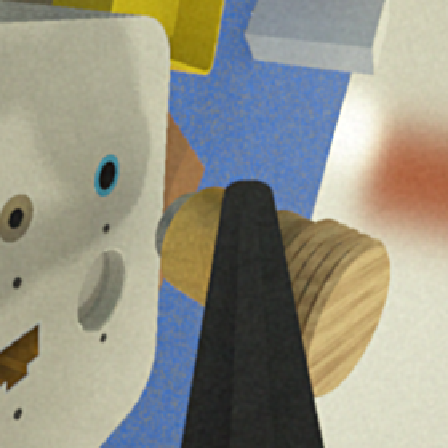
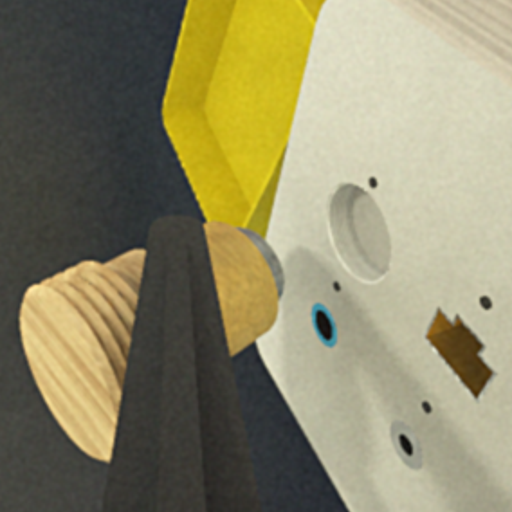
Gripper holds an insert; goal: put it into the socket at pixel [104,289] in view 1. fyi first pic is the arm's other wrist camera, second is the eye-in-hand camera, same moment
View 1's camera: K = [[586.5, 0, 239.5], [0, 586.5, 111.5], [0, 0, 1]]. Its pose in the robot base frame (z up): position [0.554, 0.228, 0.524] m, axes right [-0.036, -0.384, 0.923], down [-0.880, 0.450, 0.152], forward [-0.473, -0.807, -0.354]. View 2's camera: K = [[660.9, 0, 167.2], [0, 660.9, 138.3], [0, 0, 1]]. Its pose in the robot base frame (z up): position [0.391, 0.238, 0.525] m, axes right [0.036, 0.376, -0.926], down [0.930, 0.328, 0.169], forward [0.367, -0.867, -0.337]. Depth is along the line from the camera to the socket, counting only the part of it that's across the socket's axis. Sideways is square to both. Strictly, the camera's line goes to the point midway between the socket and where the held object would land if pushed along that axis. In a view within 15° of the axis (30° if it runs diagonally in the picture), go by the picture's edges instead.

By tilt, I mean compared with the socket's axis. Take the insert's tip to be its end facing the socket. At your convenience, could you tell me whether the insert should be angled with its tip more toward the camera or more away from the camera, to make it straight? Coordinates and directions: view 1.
Toward
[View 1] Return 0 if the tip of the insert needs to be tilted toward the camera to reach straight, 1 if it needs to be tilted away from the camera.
0
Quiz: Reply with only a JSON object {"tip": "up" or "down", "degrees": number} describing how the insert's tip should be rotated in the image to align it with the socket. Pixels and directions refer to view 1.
{"tip": "down", "degrees": 12}
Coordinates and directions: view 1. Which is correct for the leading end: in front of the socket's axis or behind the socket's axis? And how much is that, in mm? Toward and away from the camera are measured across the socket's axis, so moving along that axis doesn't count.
behind, 1.0 mm
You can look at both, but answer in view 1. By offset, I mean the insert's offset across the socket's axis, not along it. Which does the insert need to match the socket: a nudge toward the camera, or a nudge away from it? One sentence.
It needs a nudge toward the camera.
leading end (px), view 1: (182, 226)
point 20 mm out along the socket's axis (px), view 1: (180, 313)
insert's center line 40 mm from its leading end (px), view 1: (326, 306)
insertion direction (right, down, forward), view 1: [-0.92, -0.15, 0.35]
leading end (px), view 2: (252, 266)
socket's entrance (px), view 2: (356, 232)
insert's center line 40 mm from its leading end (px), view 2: (92, 360)
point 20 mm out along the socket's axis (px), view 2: (263, 257)
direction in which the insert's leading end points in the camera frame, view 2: [0.76, -0.29, 0.59]
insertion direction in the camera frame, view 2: [0.93, -0.17, 0.34]
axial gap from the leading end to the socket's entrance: 14.2 mm
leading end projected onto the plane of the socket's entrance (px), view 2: (311, 250)
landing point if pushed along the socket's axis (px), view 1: (130, 213)
